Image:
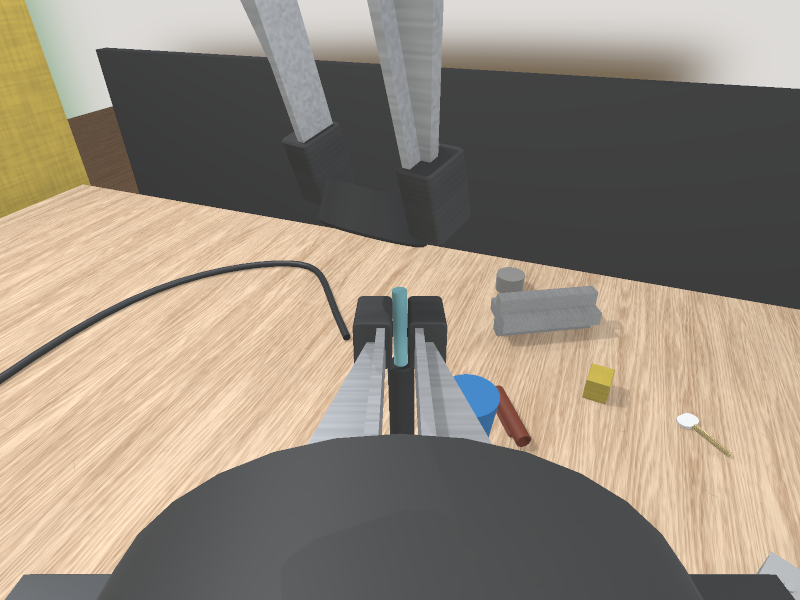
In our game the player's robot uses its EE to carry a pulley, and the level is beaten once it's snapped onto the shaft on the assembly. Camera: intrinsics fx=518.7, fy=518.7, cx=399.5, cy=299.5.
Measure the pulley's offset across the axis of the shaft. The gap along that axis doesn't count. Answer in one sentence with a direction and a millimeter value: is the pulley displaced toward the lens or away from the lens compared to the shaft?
It is displaced 1.4 mm away from the lens.
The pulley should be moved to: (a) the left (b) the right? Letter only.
b
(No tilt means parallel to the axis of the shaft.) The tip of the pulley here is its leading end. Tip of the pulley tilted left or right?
Left
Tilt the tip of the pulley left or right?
Right
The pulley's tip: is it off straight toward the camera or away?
Toward, by 19°.
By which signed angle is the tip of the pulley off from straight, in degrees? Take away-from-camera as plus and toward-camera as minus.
-19°
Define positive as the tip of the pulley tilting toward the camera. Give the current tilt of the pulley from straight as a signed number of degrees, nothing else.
19
